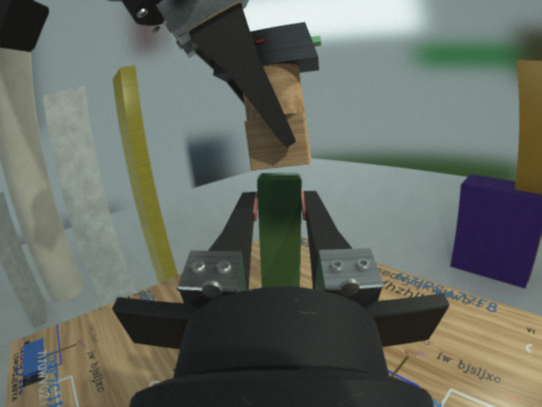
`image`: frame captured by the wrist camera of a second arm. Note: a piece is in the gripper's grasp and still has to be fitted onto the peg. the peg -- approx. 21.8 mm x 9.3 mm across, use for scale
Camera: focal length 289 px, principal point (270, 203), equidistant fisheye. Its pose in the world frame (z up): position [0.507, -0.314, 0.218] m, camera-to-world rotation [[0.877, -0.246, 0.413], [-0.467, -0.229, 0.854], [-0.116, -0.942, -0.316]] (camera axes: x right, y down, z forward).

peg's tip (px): (279, 173)
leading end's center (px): (282, 165)
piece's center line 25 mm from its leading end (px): (275, 116)
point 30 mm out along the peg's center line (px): (278, 113)
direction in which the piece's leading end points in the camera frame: [0.13, 0.97, 0.21]
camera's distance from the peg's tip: 14.5 cm
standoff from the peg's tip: 4 mm
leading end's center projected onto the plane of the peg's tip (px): (282, 173)

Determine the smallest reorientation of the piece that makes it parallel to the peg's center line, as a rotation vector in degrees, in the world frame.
[9, 2, -1]

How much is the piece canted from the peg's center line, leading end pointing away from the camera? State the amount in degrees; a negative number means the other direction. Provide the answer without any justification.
-7

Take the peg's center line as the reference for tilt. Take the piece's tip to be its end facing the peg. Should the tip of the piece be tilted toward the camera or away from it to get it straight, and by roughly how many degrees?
Away from the camera, 7°

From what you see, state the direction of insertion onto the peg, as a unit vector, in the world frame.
[-0.08, 0.05, -1.00]

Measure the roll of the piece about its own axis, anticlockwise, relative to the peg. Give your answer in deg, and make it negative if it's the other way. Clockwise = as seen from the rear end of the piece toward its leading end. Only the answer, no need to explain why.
-8

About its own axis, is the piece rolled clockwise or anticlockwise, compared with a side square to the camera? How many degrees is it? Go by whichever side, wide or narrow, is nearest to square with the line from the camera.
9° clockwise

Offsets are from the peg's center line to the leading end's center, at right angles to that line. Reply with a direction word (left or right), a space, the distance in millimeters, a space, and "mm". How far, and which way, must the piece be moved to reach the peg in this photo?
left 2 mm

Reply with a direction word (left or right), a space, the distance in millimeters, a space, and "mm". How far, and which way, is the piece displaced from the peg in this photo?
right 2 mm

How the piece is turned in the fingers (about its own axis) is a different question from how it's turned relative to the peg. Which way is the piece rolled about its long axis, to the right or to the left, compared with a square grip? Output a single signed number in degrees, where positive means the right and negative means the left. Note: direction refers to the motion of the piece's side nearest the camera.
-21

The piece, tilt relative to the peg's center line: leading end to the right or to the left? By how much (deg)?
6° right

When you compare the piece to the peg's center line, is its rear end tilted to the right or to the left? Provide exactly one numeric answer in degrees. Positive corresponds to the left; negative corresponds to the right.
6

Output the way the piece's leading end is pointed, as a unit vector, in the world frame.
[-0.04, -0.11, -0.99]
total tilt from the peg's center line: 9°
